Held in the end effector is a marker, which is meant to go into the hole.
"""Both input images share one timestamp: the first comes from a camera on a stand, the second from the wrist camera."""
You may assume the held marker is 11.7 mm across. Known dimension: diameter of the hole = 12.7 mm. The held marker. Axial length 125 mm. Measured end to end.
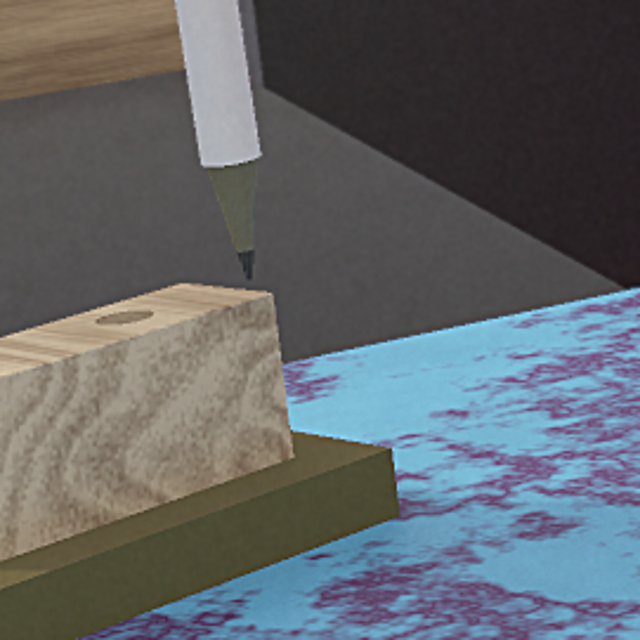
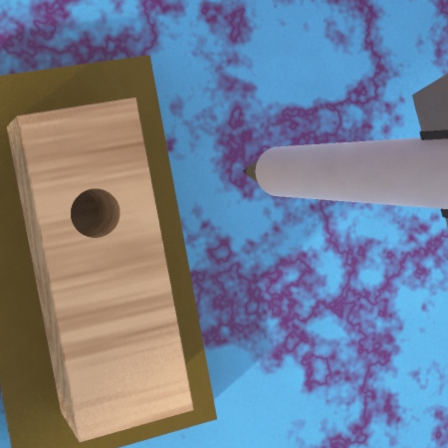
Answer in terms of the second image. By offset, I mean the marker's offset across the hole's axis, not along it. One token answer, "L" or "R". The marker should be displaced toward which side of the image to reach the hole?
L
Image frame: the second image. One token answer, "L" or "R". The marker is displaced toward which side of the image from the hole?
R
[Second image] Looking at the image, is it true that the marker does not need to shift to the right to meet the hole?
Yes
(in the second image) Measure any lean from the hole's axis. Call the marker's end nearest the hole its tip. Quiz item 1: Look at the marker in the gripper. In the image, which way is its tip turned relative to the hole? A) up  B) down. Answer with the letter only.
A
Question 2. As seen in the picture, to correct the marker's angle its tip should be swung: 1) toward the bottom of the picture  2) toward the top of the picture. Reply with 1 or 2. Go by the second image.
1
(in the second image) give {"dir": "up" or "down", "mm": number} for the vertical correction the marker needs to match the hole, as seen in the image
{"dir": "down", "mm": 11}
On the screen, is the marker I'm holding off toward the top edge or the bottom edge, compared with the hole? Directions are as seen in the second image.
top
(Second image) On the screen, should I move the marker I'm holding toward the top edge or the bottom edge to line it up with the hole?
bottom
